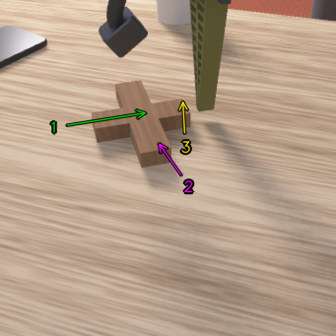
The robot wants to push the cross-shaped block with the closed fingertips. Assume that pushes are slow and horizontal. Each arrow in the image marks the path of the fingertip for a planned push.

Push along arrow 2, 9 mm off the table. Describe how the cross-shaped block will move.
It slides along with almost no turn.
